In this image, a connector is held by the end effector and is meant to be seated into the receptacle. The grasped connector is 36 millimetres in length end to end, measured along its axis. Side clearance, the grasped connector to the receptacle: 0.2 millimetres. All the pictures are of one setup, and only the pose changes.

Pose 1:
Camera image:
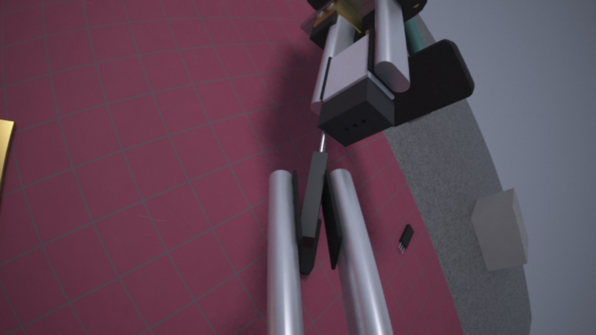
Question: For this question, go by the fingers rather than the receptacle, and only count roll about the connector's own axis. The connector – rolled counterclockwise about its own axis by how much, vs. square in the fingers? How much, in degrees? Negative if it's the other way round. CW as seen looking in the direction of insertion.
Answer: 4.3
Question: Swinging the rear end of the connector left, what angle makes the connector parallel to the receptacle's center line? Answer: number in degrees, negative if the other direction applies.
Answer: 1.1
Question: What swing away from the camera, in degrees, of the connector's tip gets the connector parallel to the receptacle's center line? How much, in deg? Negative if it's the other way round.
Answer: 0.7
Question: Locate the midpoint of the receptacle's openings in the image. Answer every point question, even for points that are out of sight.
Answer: (354, 125)

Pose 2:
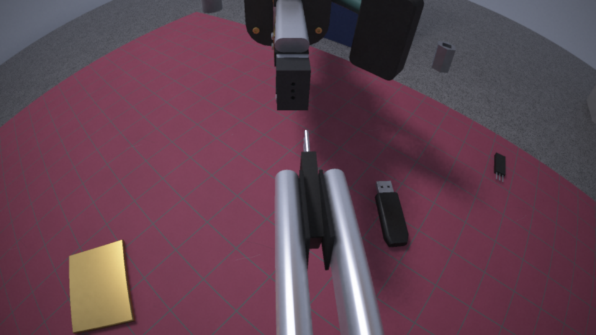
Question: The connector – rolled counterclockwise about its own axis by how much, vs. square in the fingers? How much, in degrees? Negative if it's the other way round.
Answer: 0.0
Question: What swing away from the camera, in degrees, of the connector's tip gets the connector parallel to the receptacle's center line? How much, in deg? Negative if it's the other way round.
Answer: 7.4
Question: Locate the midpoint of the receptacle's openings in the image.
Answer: (293, 91)

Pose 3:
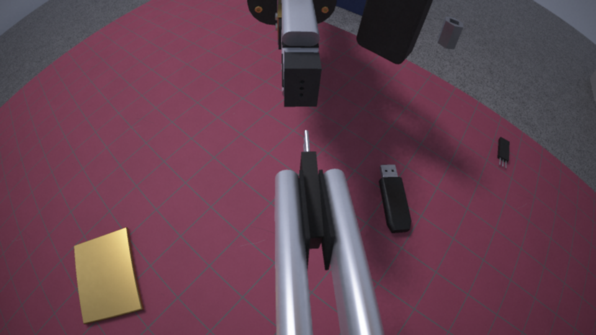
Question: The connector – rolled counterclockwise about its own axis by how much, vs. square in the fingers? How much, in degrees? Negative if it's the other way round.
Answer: 0.0
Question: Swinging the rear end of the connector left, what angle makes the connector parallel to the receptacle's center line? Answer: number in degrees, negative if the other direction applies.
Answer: 0.0
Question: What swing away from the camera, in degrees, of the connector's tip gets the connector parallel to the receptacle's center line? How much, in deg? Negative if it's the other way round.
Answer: 0.0
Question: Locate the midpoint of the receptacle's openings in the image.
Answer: (301, 88)

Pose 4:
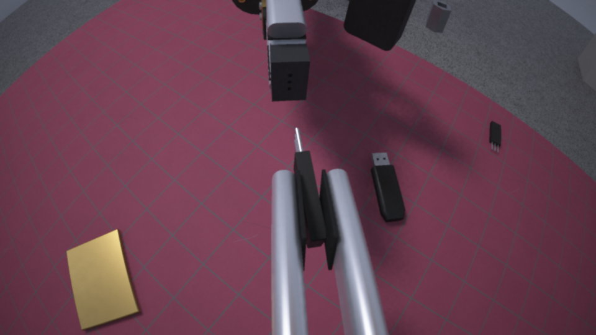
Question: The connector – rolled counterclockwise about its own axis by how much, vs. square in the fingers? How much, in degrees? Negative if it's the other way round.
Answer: -0.4
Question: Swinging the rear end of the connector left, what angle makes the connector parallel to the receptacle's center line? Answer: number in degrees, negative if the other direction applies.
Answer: 3.4
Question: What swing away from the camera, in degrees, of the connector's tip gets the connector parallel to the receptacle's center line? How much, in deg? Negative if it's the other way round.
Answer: 3.6
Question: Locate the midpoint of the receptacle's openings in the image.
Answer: (289, 82)

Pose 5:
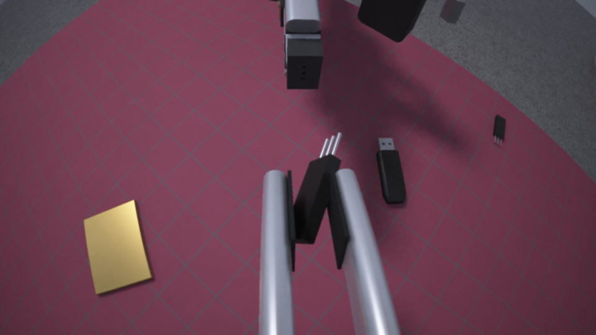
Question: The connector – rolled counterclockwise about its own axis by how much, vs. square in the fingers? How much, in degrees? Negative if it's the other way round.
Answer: -28.6
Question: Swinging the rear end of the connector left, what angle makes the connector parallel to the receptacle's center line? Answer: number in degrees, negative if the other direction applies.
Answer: -21.6
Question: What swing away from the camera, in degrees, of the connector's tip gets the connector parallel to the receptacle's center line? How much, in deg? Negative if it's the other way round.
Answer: -3.4
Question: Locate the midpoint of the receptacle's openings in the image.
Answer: (304, 73)

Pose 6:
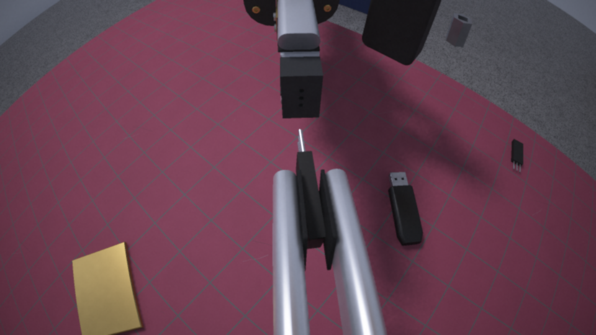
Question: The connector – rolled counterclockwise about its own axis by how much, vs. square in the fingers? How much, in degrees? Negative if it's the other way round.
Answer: -0.1
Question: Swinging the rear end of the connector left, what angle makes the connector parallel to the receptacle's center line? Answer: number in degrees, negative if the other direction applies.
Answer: 4.1
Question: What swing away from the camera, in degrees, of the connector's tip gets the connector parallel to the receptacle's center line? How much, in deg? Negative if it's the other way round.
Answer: 2.9
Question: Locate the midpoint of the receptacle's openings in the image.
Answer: (301, 98)

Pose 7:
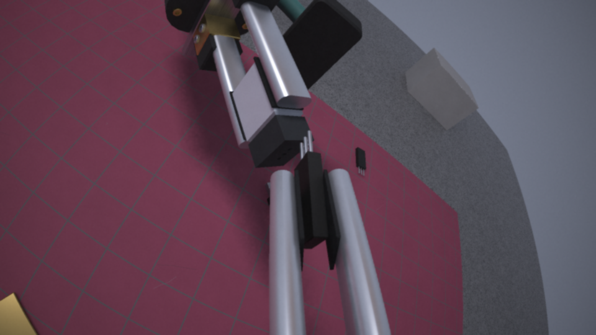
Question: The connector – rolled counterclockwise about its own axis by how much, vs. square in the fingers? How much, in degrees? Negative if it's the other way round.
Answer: -18.5
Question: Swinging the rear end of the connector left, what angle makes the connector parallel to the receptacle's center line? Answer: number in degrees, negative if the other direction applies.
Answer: -14.8
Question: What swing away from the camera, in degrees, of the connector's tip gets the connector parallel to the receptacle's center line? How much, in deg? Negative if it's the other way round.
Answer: -15.3
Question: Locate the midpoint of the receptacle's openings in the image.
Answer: (284, 154)

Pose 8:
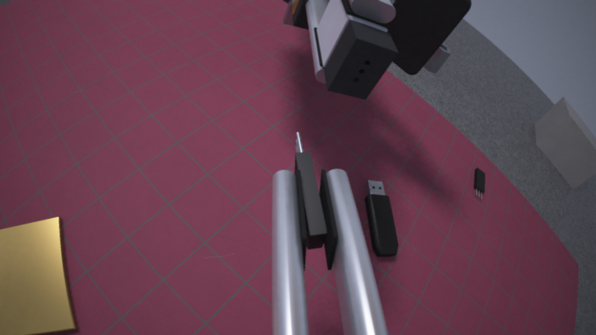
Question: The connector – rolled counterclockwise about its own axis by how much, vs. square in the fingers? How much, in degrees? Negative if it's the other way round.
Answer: 0.1
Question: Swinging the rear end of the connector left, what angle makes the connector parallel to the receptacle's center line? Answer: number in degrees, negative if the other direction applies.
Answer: 6.2
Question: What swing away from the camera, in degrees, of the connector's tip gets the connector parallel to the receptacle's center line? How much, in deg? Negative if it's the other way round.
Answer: -1.4
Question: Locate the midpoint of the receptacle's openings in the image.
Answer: (361, 71)
